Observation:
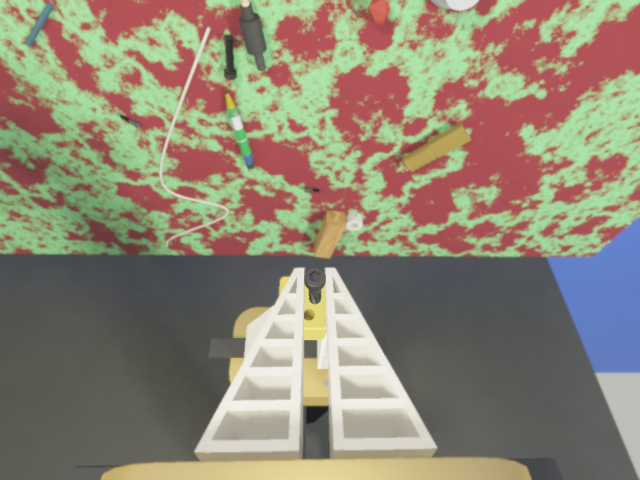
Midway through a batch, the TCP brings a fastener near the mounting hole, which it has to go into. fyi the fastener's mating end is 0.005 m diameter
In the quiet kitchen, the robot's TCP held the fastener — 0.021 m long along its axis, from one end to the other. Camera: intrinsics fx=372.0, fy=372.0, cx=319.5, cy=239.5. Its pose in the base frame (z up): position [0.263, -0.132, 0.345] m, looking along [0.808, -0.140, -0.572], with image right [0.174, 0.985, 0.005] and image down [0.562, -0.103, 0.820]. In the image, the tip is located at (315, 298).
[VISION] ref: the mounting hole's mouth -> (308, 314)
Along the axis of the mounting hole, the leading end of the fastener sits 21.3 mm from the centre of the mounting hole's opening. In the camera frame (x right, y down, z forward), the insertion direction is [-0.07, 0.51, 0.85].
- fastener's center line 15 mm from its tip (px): (314, 283)
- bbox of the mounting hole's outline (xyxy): [302, 308, 314, 320]
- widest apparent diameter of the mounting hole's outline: 12 px
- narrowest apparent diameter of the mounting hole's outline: 12 px
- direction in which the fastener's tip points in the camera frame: [-0.01, 0.52, 0.86]
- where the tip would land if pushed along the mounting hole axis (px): (312, 316)
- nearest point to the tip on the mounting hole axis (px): (311, 296)
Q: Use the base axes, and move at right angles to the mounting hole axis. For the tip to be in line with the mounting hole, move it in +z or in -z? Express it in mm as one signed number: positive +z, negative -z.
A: -0.9
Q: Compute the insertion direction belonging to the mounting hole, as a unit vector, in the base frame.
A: [0.97, -0.24, -0.07]
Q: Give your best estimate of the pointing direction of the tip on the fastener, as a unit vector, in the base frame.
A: [0.98, -0.18, -0.07]
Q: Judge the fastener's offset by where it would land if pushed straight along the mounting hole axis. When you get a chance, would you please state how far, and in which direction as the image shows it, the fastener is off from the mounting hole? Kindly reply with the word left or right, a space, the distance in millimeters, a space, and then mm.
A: right 1.7 mm
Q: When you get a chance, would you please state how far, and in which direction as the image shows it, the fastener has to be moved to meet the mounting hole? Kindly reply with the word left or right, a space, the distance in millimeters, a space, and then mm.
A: left 1.7 mm
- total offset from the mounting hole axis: 1.9 mm
